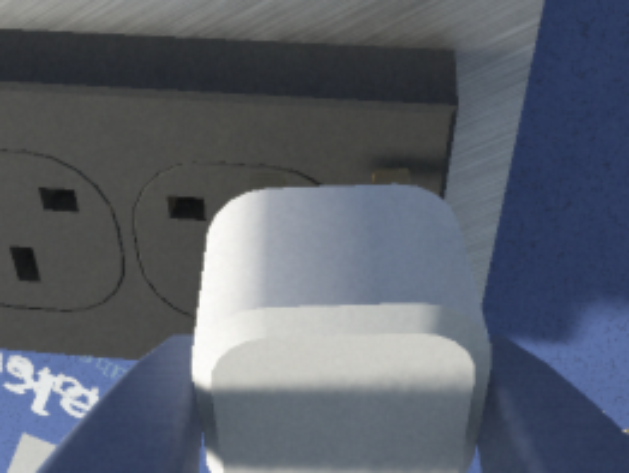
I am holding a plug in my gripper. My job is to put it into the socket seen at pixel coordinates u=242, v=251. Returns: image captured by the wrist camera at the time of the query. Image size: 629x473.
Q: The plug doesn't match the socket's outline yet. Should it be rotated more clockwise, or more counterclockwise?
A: It should be rotated more clockwise.

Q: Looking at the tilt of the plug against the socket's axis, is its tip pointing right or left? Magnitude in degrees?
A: 6.8° left

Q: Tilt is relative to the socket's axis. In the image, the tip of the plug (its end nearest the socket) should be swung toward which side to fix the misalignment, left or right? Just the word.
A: right

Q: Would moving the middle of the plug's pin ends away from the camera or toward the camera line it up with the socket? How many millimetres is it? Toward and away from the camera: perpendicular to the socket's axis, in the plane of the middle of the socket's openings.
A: 16 mm away

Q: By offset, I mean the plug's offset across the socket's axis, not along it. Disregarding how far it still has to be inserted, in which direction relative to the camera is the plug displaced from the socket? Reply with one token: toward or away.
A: toward
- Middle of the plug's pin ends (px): (328, 224)
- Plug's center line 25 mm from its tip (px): (334, 308)
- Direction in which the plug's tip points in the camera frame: [0.00, -0.69, 0.72]
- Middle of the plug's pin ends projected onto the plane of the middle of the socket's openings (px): (332, 202)
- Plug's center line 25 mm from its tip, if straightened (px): (316, 306)
